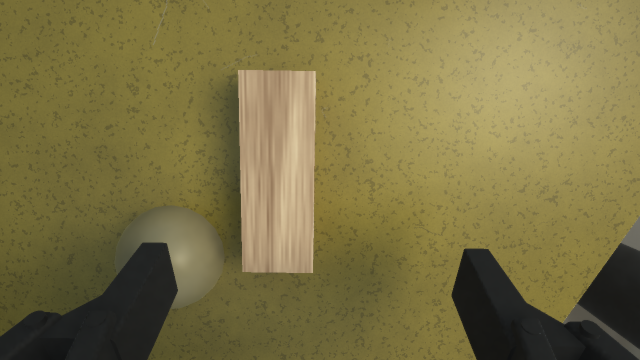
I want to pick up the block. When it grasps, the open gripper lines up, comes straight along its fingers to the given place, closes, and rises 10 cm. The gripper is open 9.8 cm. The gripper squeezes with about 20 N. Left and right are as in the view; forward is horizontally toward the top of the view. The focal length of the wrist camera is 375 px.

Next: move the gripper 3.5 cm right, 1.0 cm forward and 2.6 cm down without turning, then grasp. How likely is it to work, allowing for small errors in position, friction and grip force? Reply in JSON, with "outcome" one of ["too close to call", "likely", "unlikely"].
{"outcome": "unlikely"}

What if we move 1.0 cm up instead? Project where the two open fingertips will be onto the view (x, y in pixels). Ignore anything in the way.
[161, 280] and [468, 286]

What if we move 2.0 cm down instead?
[192, 247] and [439, 252]

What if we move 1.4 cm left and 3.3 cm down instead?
[169, 237] and [397, 241]
